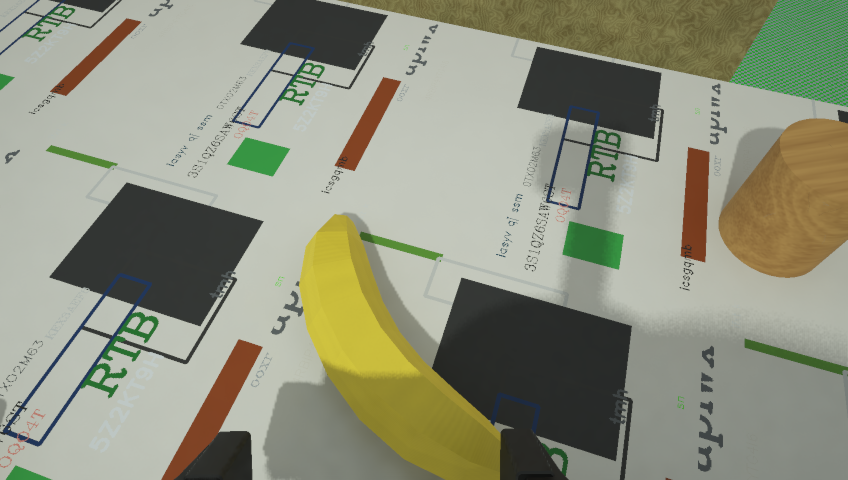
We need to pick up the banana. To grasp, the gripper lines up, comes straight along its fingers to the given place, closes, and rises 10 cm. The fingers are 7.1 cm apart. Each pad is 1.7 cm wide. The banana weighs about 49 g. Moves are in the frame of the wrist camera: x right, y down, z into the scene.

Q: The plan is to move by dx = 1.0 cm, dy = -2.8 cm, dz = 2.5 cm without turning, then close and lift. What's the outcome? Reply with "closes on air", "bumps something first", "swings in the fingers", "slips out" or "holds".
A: slips out

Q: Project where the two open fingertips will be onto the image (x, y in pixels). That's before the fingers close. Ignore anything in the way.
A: (307, 348) and (520, 347)
